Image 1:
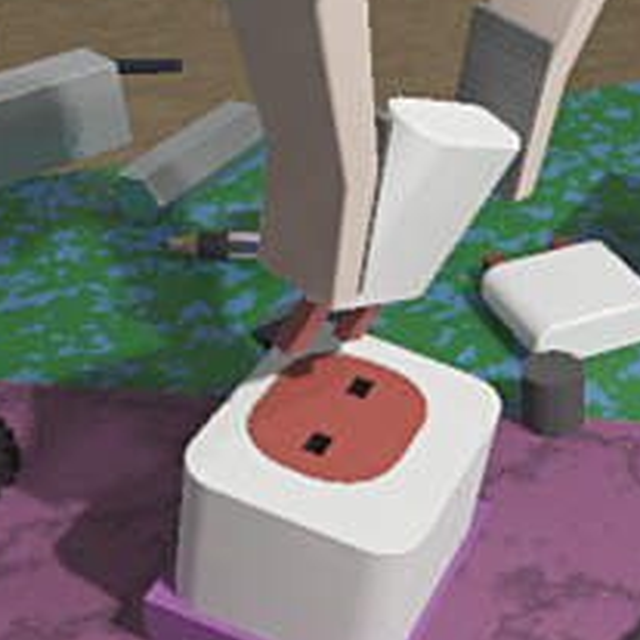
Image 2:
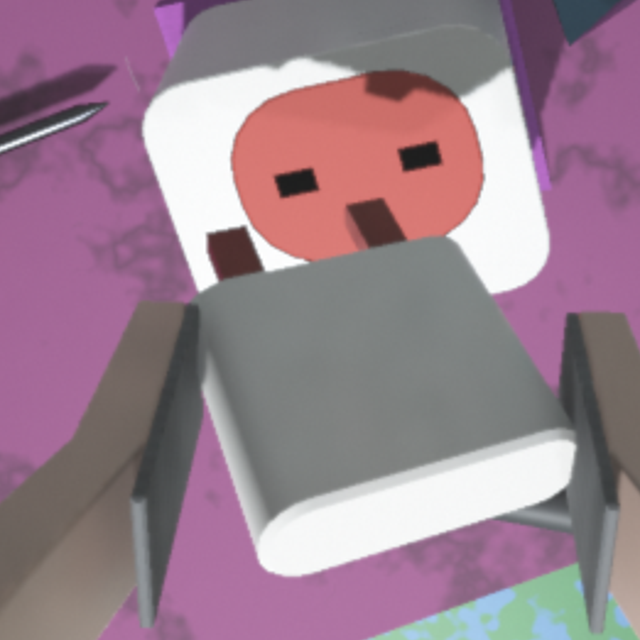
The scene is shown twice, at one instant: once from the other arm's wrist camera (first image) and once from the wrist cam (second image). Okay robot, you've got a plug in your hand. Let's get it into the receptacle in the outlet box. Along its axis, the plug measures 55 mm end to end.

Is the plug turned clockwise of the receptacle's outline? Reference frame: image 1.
Yes.
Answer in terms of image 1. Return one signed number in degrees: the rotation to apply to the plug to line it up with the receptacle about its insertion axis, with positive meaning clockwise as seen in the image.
-15
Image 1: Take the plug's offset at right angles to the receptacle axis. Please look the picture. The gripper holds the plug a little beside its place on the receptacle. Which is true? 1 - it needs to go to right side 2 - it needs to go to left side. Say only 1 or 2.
1
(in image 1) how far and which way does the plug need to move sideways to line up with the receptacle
7.0 mm right
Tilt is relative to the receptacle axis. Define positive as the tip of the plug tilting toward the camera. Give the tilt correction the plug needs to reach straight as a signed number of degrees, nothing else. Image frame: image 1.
-13
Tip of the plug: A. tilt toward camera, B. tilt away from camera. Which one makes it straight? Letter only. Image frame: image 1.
B
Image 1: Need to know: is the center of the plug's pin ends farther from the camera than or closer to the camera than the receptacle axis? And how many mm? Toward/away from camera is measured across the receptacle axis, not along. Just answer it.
5.8 mm closer
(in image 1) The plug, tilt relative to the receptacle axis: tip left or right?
left
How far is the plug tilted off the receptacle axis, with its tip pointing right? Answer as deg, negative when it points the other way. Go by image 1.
-22
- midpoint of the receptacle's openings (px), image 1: (339, 414)
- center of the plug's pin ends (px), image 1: (316, 343)
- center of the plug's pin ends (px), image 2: (295, 222)
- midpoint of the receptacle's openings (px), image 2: (358, 169)
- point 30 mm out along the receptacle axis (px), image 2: (350, 260)
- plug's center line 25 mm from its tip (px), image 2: (349, 334)
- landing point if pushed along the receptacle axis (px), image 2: (307, 155)
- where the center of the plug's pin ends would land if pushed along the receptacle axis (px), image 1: (304, 427)
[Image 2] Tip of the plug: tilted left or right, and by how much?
Left by 23°
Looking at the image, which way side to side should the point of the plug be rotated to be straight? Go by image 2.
Right
